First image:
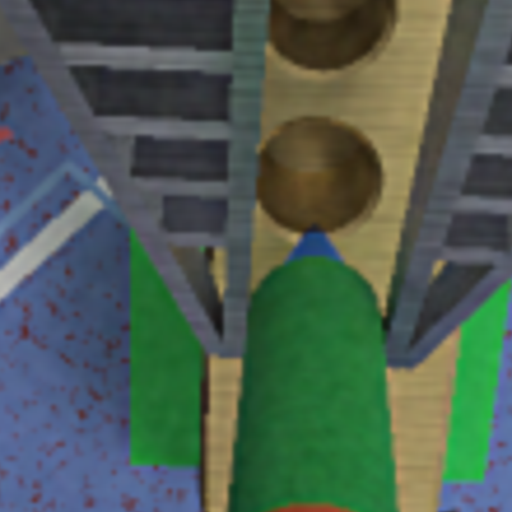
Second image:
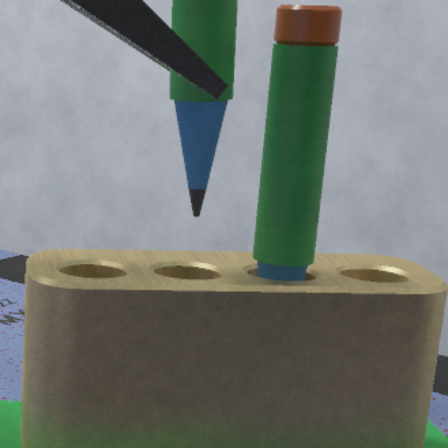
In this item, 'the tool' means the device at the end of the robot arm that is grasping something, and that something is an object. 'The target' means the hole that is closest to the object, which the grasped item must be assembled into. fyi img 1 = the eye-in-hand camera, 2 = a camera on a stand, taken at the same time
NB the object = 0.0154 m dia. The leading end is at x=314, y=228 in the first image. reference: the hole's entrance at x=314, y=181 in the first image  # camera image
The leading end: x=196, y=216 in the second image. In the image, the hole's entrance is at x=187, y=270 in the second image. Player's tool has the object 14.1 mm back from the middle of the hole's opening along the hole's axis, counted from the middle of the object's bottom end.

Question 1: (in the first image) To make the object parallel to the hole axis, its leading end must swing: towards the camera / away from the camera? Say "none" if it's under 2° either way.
towards
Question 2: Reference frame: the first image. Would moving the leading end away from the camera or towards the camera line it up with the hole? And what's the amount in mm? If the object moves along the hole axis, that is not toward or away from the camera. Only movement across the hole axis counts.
1.1 mm towards
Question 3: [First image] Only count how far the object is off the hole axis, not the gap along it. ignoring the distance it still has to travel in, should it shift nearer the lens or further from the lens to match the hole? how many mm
nearer the lens, 1.1 mm
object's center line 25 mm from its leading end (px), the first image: x=314, y=302
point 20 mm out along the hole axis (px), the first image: x=316, y=238
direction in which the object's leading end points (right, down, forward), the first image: [0.11, -0.44, 0.89]
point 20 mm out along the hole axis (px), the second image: x=193, y=192
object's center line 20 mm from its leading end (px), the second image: x=199, y=136
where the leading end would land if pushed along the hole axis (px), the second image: x=192, y=270
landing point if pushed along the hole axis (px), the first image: x=313, y=189
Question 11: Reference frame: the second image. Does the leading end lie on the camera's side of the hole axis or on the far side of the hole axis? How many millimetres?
0.2 mm to the far side
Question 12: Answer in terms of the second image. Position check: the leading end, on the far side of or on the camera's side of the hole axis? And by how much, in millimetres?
0.2 mm to the far side
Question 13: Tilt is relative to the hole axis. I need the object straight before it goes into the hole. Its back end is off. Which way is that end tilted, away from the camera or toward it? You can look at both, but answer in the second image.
Toward the camera.
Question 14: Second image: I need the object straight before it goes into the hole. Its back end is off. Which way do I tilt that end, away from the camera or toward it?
Away from the camera.
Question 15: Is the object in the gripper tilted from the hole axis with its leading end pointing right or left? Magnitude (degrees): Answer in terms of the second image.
2° right
